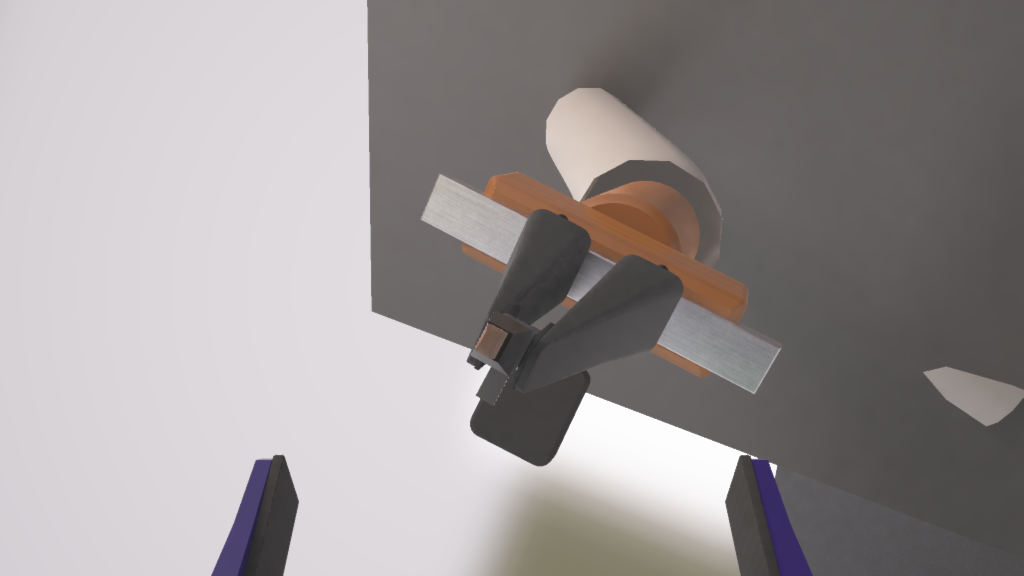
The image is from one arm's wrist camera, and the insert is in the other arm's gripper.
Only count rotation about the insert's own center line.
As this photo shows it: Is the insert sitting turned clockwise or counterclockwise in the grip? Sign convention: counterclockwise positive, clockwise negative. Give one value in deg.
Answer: 0
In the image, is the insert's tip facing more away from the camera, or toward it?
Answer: toward
